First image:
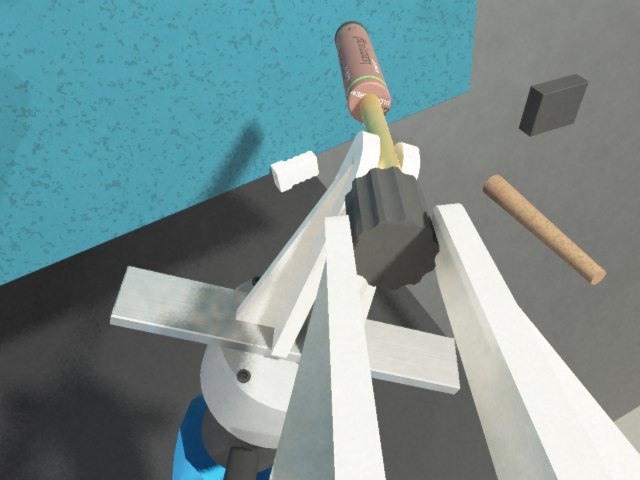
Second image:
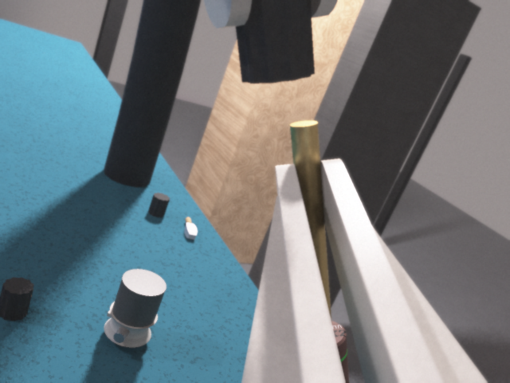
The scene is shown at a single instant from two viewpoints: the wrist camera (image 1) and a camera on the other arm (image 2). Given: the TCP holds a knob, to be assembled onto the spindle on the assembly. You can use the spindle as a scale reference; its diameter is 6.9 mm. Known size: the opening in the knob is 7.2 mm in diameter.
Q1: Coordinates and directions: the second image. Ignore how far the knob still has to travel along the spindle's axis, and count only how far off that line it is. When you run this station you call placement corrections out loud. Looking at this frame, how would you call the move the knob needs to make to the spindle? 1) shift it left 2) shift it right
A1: 2

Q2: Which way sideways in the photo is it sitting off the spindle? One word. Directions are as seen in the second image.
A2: left

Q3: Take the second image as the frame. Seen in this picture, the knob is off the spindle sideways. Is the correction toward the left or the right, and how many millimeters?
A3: Toward the right, 5 mm

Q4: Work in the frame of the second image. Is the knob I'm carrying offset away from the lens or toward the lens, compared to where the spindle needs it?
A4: It's offset away from the lens.

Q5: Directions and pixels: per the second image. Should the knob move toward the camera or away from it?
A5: toward

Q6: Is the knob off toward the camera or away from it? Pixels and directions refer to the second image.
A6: away

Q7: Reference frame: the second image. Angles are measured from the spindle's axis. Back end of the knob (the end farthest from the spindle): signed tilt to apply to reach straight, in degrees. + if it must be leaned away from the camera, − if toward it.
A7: 2°
